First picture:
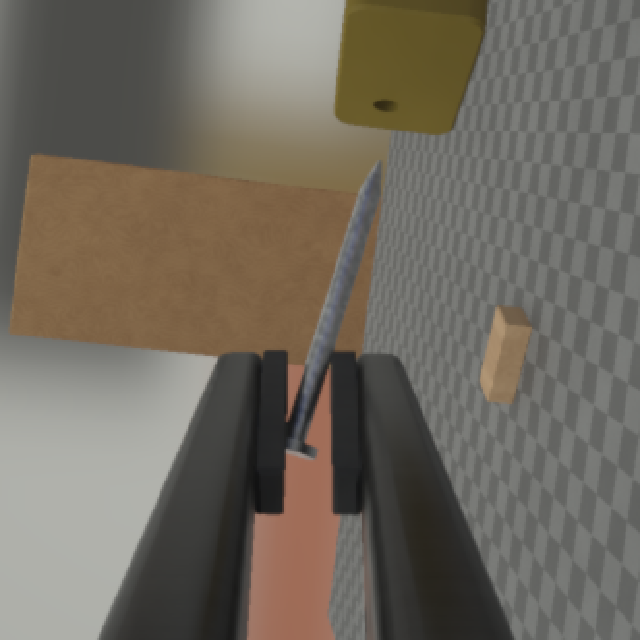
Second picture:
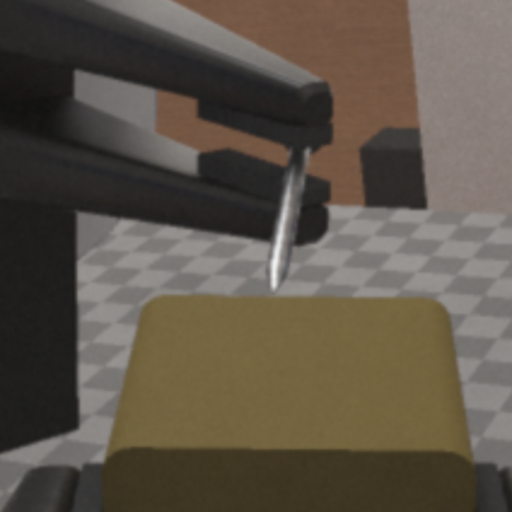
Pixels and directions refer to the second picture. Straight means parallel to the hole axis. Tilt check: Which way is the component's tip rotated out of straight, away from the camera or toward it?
The tip is rotated 10° away from the camera.
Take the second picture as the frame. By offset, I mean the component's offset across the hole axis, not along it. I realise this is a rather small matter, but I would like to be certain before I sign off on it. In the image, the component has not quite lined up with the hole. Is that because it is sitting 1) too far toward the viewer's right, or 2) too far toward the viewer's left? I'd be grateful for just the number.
2
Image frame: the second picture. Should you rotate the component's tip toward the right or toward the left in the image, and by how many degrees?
Toward the right, 5°
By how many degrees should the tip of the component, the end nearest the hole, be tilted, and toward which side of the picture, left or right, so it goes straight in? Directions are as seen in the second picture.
5° to the right
